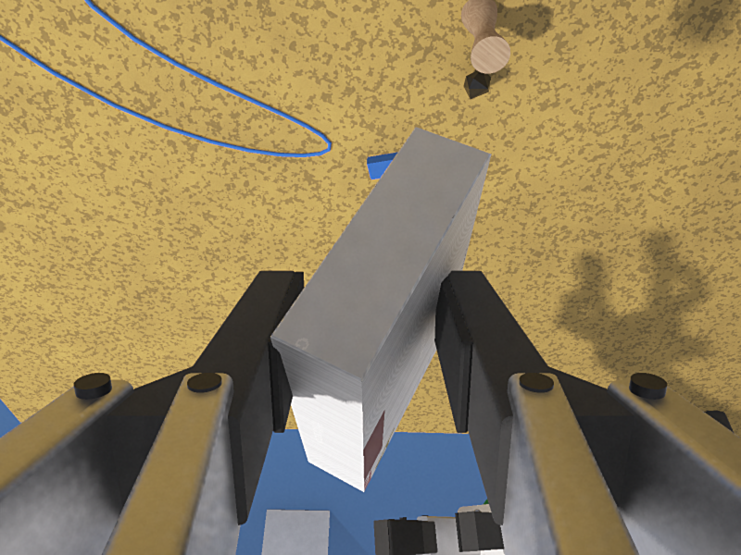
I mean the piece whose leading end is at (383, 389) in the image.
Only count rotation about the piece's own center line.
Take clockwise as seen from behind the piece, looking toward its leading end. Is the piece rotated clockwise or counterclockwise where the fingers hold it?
clockwise

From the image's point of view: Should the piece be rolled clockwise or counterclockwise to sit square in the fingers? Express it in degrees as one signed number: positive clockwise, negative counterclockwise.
-28
